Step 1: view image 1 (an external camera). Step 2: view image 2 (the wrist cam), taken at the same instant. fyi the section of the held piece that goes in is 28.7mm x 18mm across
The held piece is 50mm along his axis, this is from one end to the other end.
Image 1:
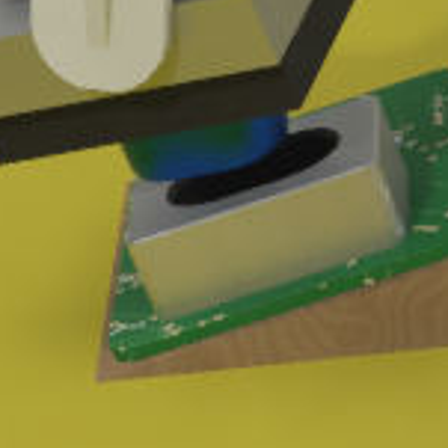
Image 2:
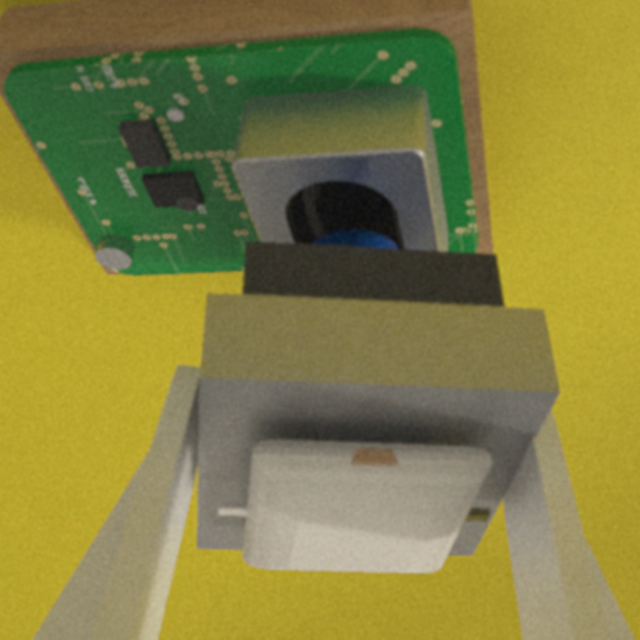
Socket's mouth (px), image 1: (253, 166)
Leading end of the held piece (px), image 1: (212, 148)
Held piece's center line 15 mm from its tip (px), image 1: (180, 74)
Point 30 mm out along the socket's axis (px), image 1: (189, 10)
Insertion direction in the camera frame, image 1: [0.27, 0.87, 0.41]
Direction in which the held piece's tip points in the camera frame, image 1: [0.25, 0.83, 0.49]
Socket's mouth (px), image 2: (346, 235)
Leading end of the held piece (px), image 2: (348, 276)
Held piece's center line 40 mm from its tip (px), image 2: (356, 482)
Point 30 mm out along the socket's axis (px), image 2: (333, 381)
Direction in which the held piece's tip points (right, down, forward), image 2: [-0.02, -0.74, 0.67]
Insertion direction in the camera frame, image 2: [0.08, -0.75, 0.65]
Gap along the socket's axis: 5.4 mm
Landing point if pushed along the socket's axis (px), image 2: (350, 252)
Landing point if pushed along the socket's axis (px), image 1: (223, 176)
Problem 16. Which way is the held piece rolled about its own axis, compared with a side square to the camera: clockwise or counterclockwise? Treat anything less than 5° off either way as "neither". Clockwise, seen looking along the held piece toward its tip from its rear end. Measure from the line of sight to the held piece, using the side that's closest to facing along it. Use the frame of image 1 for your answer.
Clockwise
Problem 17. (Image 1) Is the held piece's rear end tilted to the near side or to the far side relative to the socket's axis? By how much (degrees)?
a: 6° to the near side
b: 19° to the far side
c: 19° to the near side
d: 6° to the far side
a
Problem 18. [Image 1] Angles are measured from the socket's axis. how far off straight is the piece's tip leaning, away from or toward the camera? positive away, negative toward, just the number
+6°
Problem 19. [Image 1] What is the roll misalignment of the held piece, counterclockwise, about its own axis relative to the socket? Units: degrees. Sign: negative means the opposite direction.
-16
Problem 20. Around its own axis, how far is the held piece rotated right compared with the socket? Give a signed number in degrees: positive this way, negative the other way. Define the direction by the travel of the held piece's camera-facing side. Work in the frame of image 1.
-16
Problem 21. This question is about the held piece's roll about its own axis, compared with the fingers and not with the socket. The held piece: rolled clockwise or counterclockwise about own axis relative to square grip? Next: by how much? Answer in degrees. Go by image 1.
Clockwise, 2°
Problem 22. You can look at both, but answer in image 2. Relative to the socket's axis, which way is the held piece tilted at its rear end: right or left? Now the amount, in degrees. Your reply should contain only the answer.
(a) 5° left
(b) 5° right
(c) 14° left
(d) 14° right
b
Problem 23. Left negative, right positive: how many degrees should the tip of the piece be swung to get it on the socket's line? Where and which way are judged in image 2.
5°
